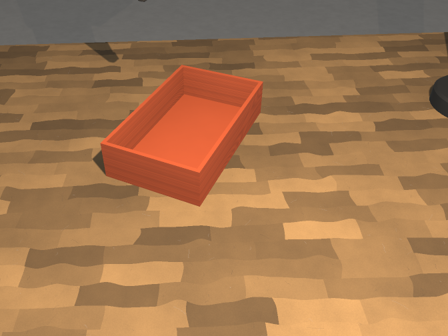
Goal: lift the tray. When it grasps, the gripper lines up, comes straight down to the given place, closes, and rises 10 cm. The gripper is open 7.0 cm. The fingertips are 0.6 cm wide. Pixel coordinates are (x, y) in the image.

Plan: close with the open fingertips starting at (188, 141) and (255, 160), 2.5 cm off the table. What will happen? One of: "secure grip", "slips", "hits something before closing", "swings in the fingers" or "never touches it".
secure grip
